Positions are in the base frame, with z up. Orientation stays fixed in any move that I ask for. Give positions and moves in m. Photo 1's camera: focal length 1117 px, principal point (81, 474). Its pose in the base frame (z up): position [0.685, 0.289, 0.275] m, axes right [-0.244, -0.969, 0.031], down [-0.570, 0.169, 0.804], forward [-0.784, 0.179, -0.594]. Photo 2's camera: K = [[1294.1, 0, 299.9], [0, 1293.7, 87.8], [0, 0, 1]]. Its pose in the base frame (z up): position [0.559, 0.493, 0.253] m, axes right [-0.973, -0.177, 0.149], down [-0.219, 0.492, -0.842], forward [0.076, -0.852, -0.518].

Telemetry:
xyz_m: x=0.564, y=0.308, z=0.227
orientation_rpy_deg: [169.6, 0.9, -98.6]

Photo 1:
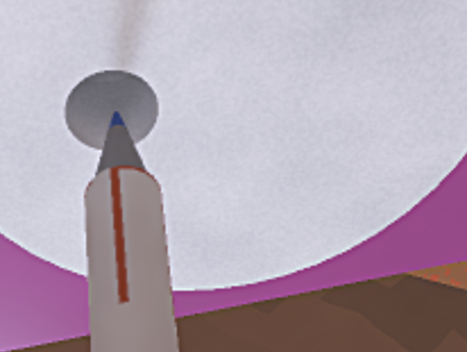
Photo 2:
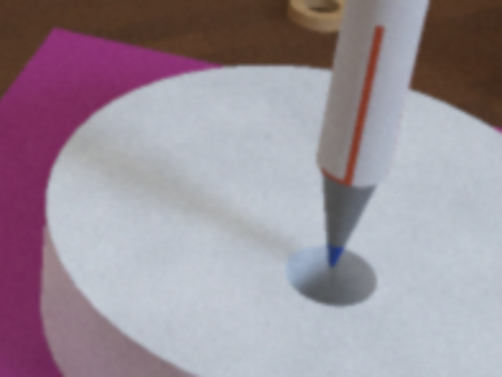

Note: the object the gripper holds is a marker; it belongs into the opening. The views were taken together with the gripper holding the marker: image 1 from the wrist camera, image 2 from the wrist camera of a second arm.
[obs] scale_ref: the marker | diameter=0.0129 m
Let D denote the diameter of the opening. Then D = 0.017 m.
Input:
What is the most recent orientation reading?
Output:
[169.6, 0.9, -98.6]

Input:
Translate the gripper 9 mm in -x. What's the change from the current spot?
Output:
x=-0.009, y=0.000, z=0.000
